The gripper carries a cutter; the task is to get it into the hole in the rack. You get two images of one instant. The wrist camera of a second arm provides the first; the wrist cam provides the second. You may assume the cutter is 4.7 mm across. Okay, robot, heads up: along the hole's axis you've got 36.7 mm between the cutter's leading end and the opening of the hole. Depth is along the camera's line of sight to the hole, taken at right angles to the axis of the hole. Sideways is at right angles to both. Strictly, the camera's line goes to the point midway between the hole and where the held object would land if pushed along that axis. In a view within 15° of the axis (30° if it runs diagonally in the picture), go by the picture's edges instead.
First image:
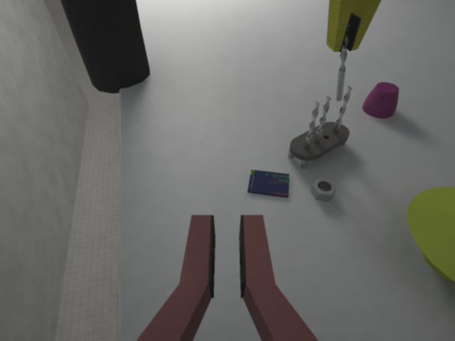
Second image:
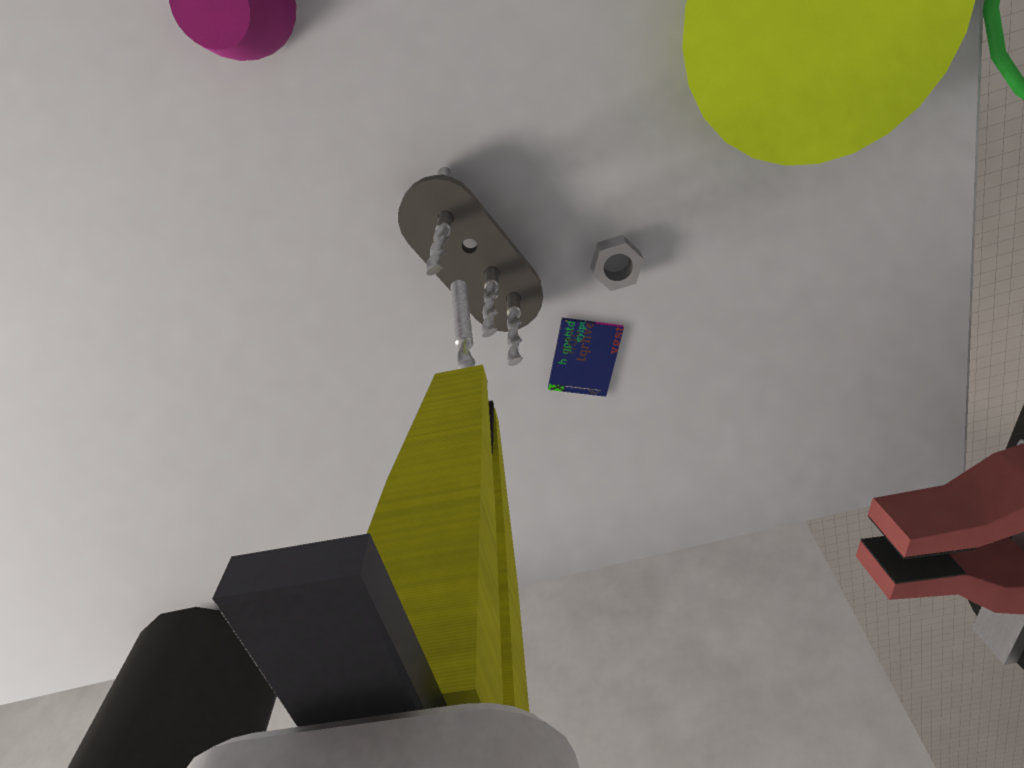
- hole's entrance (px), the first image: x=326, y=137
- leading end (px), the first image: x=339, y=99
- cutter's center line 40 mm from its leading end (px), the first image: x=343, y=52
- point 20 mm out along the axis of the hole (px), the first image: x=331, y=118
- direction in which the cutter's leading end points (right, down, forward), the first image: [0.23, 0.62, 0.75]
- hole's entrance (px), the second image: x=469, y=246
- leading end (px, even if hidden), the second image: x=458, y=285
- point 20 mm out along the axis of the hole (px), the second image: x=466, y=269
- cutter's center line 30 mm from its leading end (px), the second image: x=465, y=354
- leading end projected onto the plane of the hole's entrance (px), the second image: x=465, y=240
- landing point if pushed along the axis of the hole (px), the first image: x=328, y=136

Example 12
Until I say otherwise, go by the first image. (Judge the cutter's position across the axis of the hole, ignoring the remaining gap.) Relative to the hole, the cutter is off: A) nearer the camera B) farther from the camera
B

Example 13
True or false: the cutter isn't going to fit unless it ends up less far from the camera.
True

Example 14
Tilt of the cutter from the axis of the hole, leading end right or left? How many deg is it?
right, 8.5 degrees

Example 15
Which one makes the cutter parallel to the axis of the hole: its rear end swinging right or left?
right

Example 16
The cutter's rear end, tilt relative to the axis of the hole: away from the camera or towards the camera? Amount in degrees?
towards, 10.1 degrees

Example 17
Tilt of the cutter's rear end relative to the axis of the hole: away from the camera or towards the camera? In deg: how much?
towards, 10.1 degrees

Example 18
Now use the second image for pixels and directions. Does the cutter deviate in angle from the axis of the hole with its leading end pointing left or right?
left

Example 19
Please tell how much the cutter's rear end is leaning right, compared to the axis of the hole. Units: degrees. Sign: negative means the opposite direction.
7.9
